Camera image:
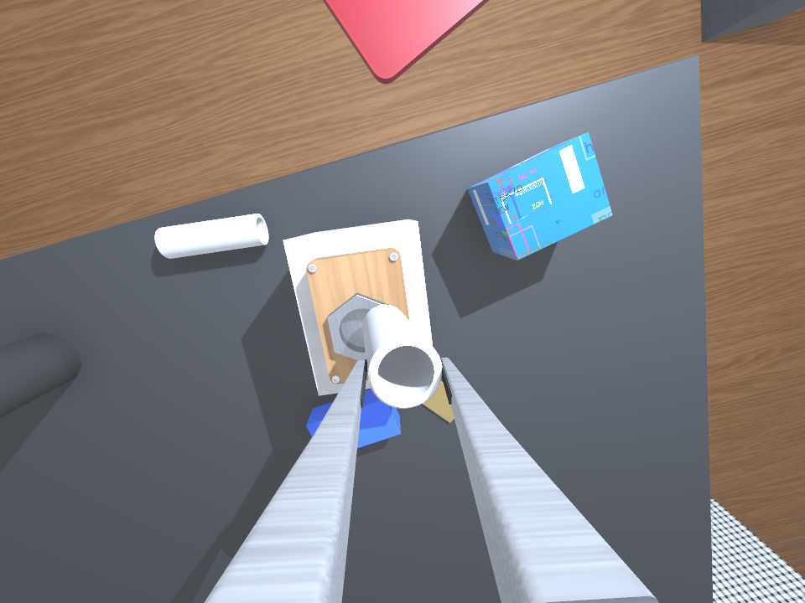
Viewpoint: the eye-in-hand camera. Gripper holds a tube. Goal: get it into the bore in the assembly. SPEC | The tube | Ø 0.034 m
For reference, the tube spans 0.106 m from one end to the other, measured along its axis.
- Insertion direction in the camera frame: [-0.04, -0.26, 0.96]
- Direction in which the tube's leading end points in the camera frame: [-0.14, -0.13, 0.98]
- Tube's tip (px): (384, 326)
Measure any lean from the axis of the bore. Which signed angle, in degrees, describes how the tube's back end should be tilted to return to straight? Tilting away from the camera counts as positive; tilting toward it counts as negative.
+9°
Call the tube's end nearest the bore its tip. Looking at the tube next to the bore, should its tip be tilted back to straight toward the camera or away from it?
Its tip should be tilted back toward the camera.
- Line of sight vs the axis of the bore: 21°
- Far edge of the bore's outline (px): (360, 352)
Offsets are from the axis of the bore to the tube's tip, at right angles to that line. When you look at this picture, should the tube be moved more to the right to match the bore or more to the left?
left
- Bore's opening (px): (362, 330)
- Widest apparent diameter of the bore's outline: 47 px
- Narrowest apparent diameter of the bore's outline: 44 px
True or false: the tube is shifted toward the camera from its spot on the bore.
True
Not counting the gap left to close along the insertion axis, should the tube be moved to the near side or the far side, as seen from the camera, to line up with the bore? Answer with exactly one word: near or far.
far
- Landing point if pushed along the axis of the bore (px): (384, 322)
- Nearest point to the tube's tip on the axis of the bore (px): (361, 335)
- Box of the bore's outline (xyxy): [339, 308, 386, 352]
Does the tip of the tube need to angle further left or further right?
Further right
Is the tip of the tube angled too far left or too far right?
Too far left
